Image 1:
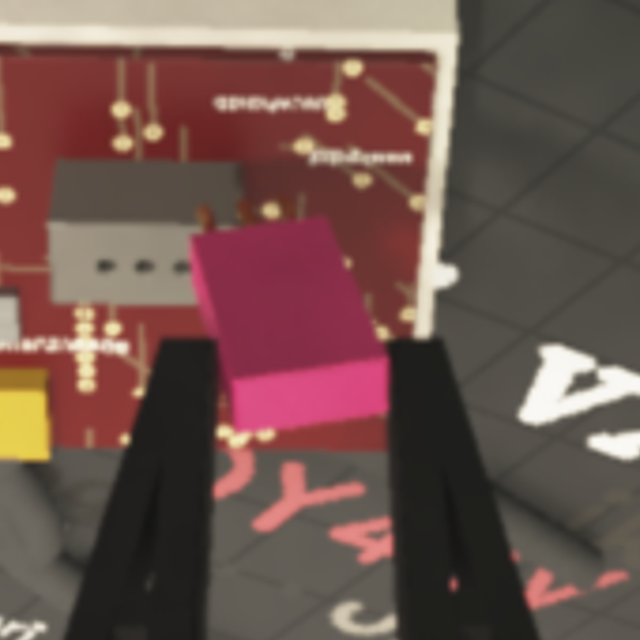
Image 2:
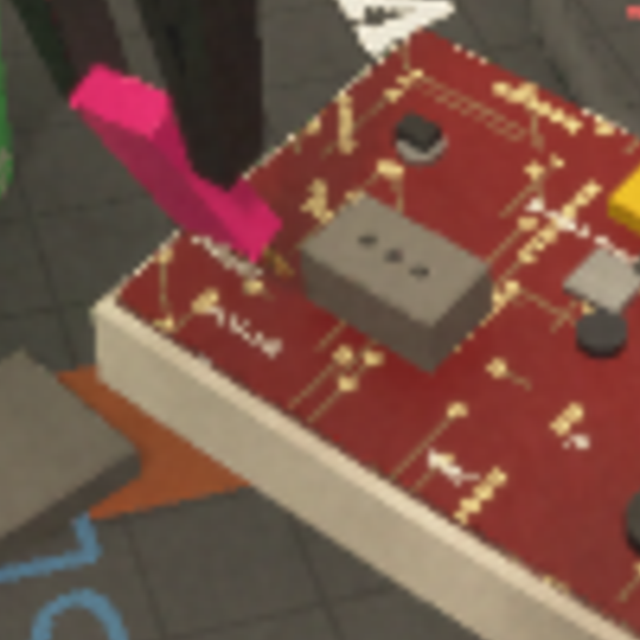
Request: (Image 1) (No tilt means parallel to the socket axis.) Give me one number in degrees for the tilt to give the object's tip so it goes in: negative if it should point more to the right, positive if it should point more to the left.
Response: -10°

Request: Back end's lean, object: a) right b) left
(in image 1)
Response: a

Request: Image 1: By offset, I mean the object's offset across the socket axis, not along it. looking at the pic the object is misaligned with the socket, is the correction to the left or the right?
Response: to the left

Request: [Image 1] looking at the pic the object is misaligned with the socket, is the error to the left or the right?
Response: to the right

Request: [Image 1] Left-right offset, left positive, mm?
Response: -8.4 mm

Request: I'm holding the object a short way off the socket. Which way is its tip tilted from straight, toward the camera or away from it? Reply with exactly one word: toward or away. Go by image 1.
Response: away

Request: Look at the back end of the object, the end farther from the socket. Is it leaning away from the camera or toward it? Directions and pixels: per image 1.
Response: Toward it

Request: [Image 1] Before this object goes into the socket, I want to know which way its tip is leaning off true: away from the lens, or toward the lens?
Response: Away from the lens

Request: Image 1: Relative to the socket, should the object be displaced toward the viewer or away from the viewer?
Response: Away from the viewer

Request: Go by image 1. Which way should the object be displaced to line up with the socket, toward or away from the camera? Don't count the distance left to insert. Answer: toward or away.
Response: away
